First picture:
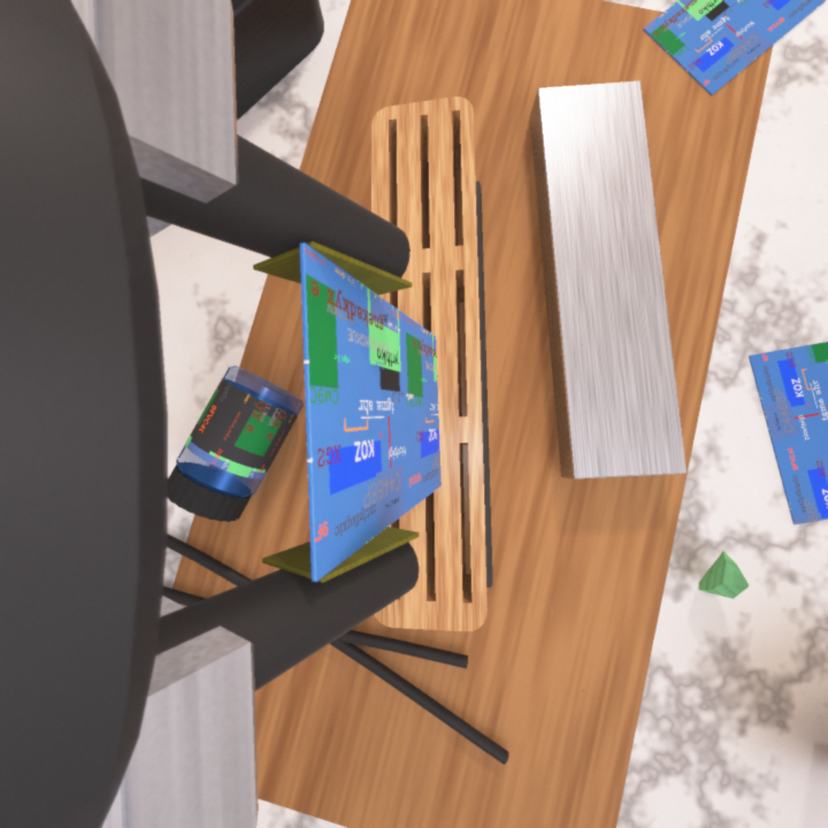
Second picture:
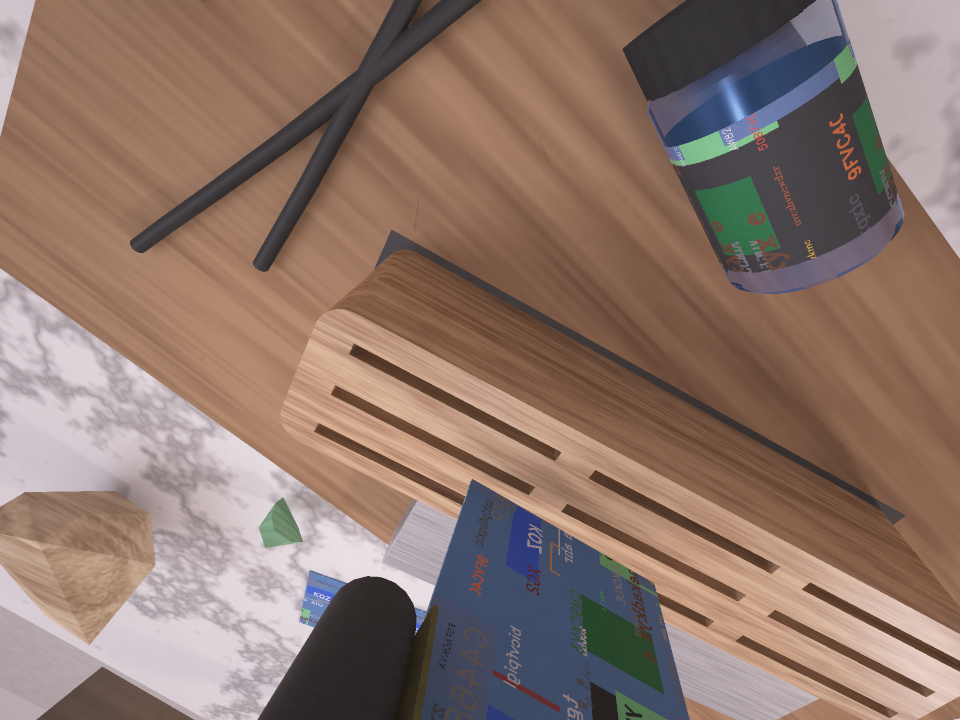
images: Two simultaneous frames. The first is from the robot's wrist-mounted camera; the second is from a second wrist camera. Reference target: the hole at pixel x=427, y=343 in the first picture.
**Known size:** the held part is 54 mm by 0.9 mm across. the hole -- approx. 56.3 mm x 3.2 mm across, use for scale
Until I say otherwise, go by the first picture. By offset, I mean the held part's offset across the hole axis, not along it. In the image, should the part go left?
Yes
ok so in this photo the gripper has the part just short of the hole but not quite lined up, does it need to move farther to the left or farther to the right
farther to the left
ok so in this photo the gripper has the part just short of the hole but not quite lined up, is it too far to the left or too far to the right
too far to the right
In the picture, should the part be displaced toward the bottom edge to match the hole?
No
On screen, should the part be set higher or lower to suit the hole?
higher
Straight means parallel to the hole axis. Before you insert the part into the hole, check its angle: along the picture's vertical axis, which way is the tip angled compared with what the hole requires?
Up
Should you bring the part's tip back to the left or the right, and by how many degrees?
The left, 8°
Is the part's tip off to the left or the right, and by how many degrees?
The right, 8°
